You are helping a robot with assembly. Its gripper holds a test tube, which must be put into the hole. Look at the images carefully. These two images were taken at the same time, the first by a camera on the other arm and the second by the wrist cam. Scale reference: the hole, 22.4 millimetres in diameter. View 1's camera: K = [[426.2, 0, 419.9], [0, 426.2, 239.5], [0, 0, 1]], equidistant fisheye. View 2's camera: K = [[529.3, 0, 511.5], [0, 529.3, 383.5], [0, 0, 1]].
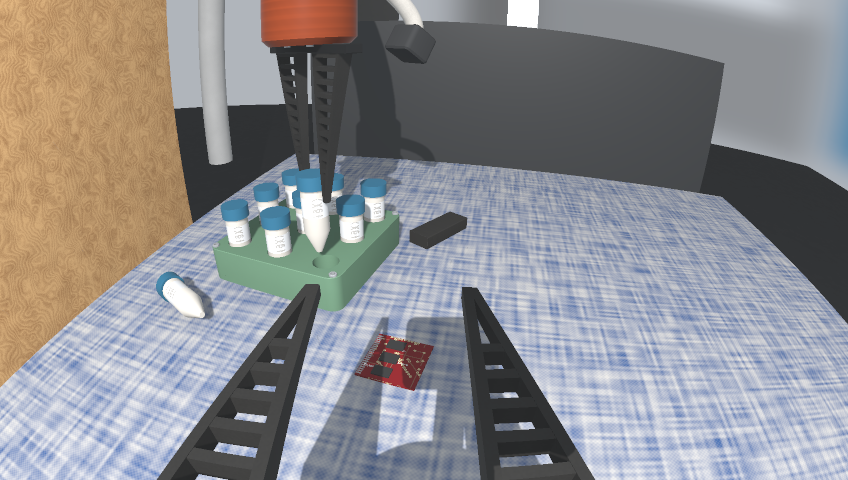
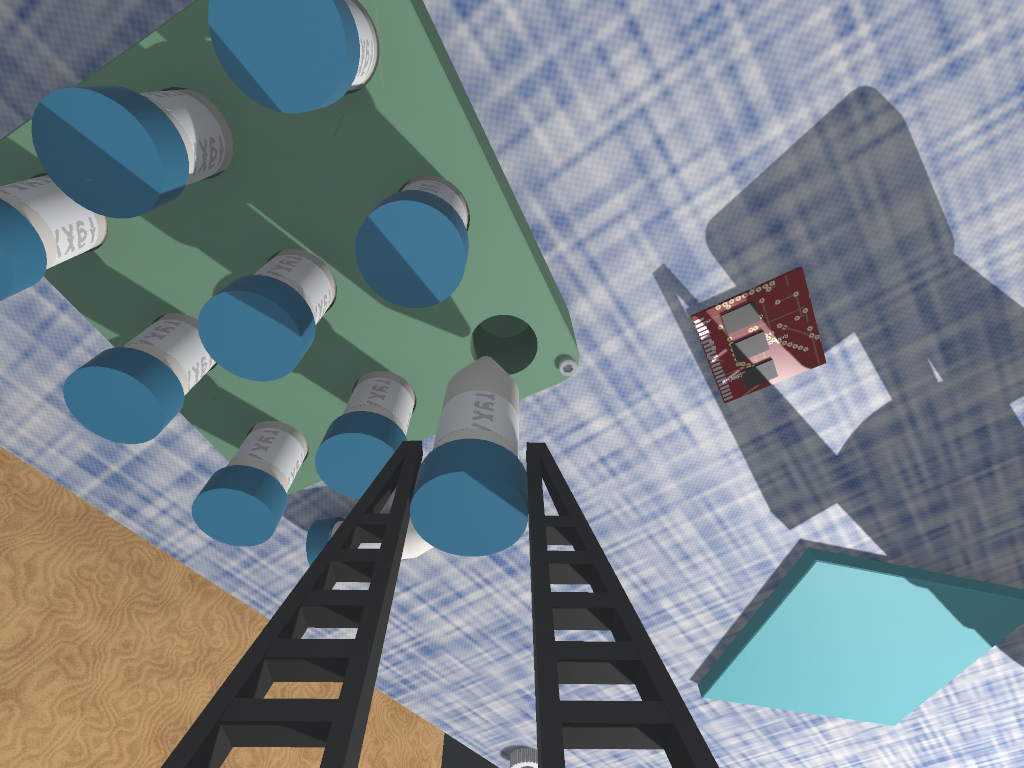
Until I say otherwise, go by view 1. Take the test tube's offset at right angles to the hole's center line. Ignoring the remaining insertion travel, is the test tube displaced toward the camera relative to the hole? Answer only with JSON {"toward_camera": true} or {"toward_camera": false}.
{"toward_camera": false}
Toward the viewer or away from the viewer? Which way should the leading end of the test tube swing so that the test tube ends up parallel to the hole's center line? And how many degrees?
0.8° away
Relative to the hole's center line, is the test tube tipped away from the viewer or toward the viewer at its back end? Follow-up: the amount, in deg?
0.8° away
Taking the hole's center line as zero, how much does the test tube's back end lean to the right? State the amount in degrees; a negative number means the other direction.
-0.8
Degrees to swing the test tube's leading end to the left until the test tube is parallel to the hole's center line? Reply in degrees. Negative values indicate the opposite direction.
0.8
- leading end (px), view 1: (319, 250)
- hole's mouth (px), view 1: (325, 261)
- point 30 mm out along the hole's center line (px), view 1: (322, 228)
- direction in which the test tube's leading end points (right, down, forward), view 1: [-0.01, 0.89, 0.45]
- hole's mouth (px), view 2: (503, 345)
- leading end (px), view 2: (486, 363)
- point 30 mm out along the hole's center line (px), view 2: (502, 395)
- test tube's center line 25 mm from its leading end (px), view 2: (481, 408)
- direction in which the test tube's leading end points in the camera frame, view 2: [0.01, -0.53, 0.85]
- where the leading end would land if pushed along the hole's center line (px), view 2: (487, 350)
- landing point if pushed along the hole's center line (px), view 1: (320, 259)
